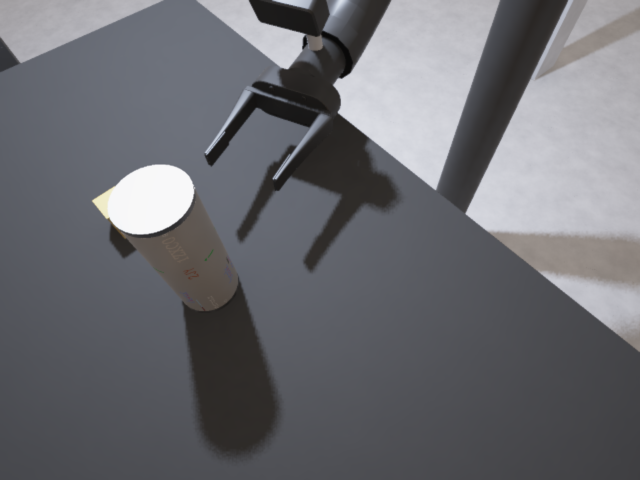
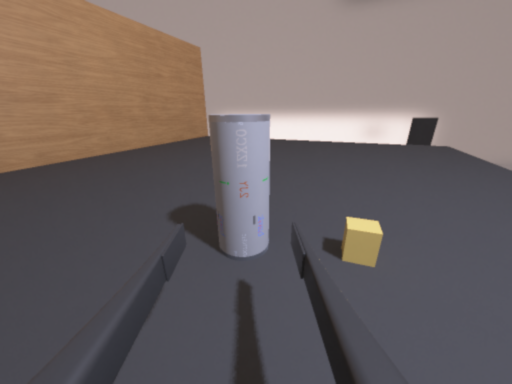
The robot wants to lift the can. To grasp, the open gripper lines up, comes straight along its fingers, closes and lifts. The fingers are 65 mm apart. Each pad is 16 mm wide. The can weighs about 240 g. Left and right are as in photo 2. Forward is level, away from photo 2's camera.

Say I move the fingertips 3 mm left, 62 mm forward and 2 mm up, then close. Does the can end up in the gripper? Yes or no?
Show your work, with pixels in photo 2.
Open fingertips: [203, 193] and [276, 192]
Their height above the table: 69 mm
Way in: clear.
The fingers overlap it by 6 mm from their tips.
They only catch its edge, so the first finger pushes it aside.
Answer: No
